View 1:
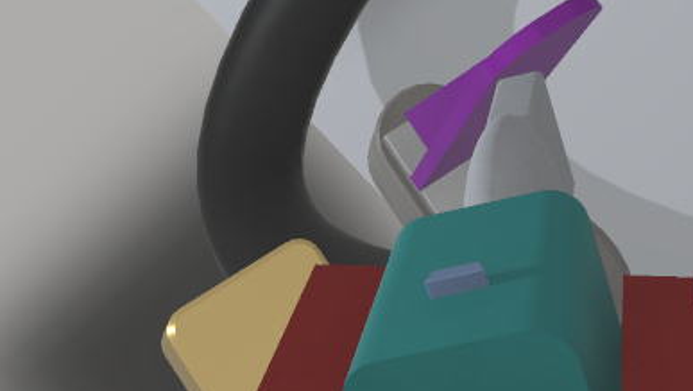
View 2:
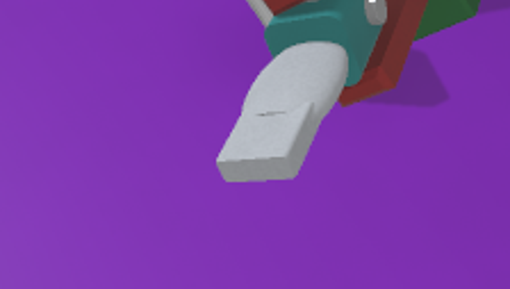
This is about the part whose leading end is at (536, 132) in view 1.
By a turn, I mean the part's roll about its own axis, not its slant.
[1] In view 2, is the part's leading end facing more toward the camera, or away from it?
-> Toward
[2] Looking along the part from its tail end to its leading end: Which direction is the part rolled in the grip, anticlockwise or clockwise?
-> Anticlockwise
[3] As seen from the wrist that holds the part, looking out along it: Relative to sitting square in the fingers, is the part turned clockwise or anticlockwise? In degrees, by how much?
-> Anticlockwise, 16°
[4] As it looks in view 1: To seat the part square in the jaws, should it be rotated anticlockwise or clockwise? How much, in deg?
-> Clockwise, 16°
